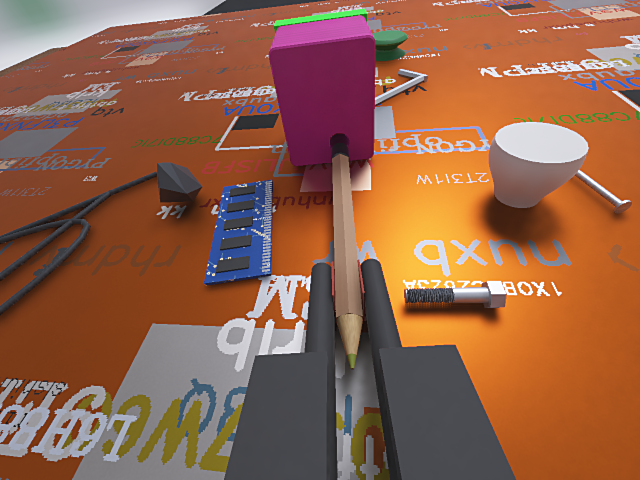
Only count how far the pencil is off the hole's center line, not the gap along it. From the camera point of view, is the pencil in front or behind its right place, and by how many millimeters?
Behind, 5 mm
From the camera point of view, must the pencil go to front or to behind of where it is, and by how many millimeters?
To front, 5 mm
